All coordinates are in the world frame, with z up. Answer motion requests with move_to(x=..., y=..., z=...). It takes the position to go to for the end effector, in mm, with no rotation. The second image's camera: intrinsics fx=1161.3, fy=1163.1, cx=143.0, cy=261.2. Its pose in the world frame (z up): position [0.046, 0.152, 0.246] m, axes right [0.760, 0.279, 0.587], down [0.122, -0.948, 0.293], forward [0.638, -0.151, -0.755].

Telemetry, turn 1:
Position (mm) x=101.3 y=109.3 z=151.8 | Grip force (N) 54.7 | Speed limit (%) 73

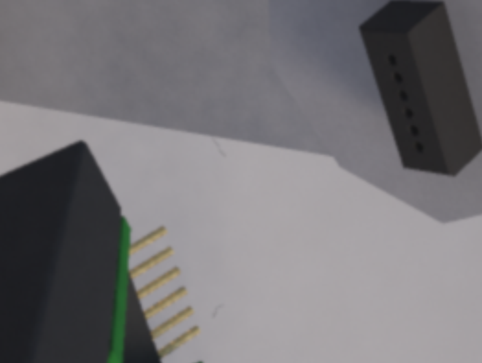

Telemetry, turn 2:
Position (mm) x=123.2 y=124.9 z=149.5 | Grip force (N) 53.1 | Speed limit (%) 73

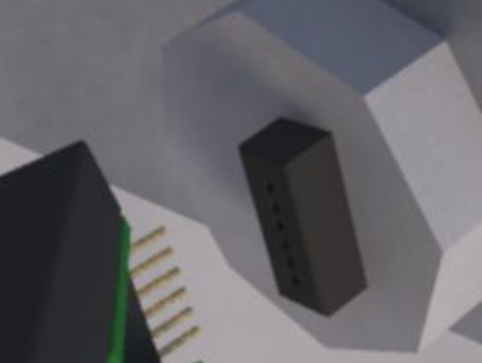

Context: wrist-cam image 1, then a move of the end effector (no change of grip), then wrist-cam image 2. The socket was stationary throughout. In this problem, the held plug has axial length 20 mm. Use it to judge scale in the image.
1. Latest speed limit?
73%
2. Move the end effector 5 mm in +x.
move_to(x=128.2, y=124.9, z=149.5)
